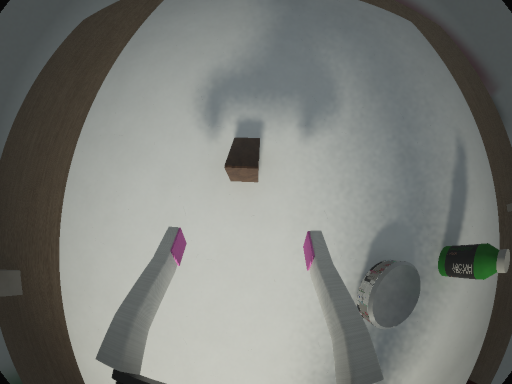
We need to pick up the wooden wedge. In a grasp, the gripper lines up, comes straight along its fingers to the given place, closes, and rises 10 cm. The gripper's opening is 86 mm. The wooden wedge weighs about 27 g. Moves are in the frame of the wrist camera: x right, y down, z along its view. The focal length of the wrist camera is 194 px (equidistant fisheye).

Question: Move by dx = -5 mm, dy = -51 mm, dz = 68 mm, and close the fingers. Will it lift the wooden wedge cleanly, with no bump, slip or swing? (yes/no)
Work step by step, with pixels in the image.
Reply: Open fingertips: [202, 173] and [284, 174]
Their height above the table: 27 mm
Way in: clear.
The fingers overlap it by 9 mm from their tips.
Width at the pads: 31 mm
Once gripped, the pads press on it head-on.
Weight: about 27 g
Center of mass: [244, 160]
The pads can hold that.
Answer: yes

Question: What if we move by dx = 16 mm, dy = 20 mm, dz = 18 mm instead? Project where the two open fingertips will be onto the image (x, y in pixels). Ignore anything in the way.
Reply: [211, 255] and [316, 256]

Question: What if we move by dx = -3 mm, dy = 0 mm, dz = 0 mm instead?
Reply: [180, 235] and [301, 239]

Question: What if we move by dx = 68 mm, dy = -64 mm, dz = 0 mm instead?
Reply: [279, 144] and [383, 152]

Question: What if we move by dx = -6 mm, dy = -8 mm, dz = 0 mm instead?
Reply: [175, 224] and [297, 228]

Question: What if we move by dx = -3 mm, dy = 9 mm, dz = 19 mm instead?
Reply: [189, 240] and [295, 244]

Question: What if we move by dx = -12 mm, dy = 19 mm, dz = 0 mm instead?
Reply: [171, 258] and [287, 264]

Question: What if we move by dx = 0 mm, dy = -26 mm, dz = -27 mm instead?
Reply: [166, 201] and [318, 204]
